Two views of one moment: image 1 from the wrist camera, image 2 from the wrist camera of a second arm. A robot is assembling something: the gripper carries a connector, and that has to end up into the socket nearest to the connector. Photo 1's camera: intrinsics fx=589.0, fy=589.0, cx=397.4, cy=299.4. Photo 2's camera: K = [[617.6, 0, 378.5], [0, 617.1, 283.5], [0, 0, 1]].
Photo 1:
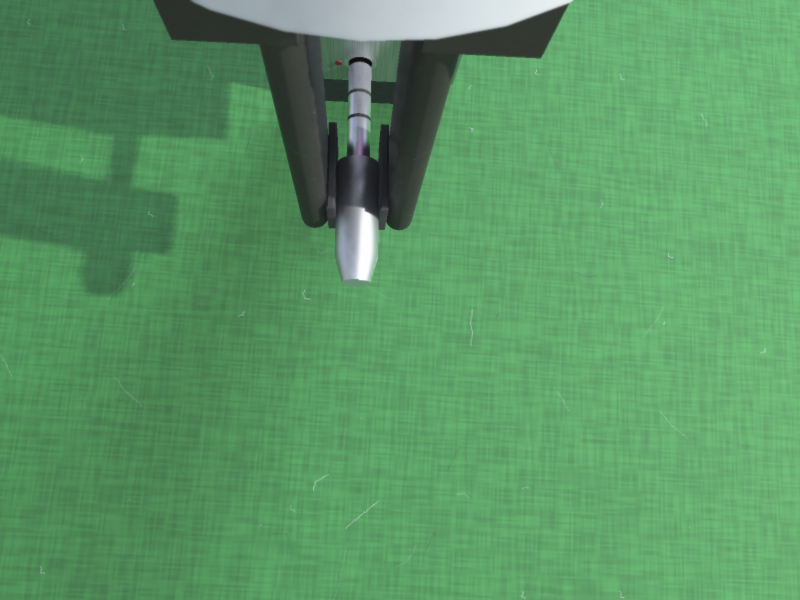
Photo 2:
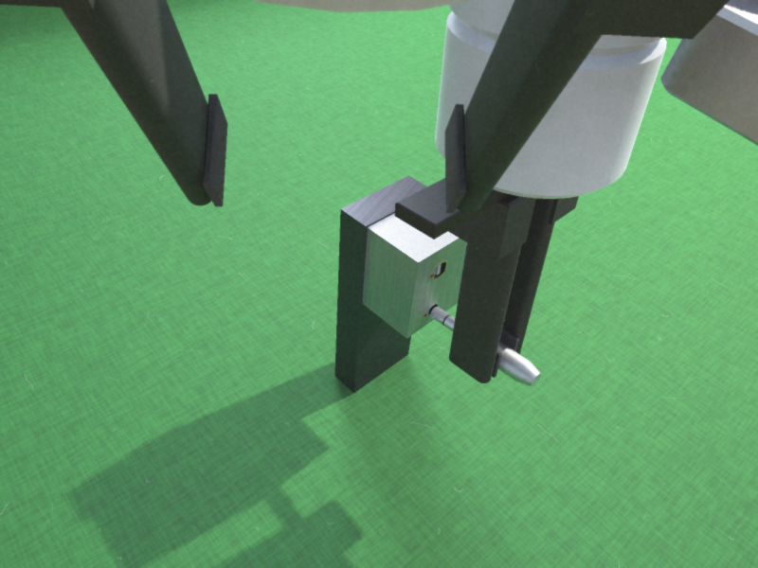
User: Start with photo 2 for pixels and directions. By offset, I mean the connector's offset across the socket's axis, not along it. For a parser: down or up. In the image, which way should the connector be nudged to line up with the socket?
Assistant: up
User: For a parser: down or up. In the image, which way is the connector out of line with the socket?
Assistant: down
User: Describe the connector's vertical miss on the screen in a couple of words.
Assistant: Too far down
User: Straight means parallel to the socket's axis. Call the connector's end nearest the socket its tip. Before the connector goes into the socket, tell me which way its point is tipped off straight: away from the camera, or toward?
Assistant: Away
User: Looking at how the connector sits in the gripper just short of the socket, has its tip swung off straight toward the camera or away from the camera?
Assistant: Its tip has swung 3° away from the camera.
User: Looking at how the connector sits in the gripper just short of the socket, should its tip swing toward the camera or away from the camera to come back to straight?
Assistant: Its tip should swing 3° toward the camera.
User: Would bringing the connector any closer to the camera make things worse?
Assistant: No
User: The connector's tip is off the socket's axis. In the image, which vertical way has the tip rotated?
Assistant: Down
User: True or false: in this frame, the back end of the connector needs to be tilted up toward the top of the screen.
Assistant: False
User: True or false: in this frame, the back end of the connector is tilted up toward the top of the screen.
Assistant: True
